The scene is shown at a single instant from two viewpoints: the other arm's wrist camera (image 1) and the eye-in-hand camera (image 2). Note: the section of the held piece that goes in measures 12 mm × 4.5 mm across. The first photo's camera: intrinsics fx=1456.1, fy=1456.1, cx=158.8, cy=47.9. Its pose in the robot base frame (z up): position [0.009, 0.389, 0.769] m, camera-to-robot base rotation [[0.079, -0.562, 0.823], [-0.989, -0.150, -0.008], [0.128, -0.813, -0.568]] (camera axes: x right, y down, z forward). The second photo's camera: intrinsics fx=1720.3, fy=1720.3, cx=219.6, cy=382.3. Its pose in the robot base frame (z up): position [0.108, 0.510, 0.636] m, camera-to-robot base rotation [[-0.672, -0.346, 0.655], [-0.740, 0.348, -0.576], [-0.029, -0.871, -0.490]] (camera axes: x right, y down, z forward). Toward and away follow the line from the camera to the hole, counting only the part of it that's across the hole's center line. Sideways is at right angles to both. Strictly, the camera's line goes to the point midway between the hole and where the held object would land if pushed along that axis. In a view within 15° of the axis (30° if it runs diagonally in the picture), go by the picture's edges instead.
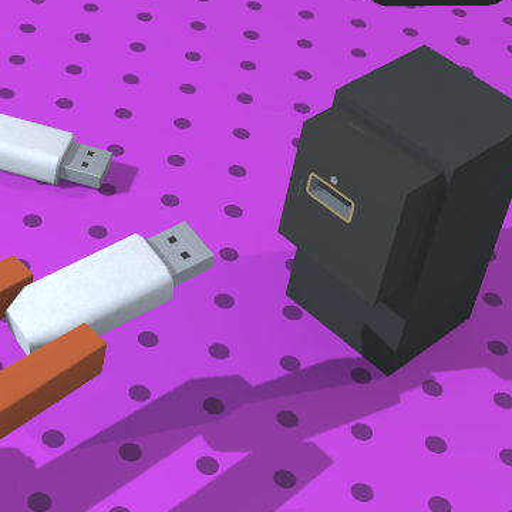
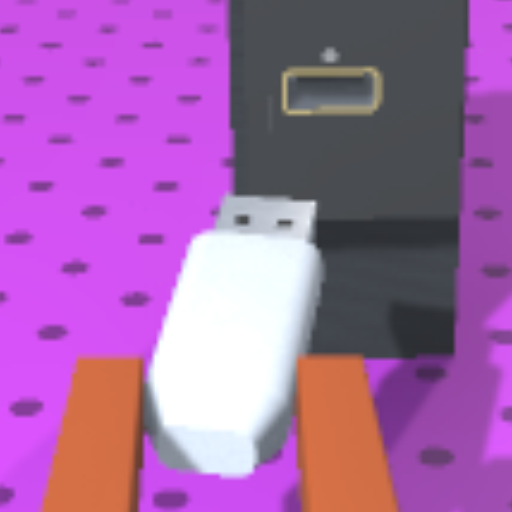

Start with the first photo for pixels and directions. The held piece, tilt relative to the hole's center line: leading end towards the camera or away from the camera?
towards
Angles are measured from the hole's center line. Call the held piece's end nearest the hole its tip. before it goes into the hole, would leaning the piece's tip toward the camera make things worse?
yes
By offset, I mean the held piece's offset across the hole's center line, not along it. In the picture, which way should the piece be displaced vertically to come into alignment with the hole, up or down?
Down
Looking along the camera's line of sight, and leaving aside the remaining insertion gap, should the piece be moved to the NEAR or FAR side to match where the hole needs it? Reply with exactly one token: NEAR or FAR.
NEAR
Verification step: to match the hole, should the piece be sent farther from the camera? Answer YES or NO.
NO
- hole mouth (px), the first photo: (330, 197)
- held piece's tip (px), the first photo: (199, 243)
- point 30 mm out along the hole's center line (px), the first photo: (242, 248)
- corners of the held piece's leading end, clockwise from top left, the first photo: (185, 220), (214, 254), (214, 267), (184, 232)
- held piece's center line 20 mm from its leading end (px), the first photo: (124, 280)
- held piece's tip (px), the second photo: (270, 211)
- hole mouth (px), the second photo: (330, 91)
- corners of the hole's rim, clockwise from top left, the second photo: (285, 74), (374, 72), (374, 107), (286, 109)
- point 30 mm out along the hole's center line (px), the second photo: (343, 170)
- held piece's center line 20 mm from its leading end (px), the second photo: (245, 304)
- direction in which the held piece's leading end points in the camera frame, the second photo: [0.17, -0.63, 0.76]
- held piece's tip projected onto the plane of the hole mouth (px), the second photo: (264, 119)
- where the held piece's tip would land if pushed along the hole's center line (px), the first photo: (297, 188)
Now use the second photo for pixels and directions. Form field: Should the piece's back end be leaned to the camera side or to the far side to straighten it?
The back end should be leaned 9° to the camera side.
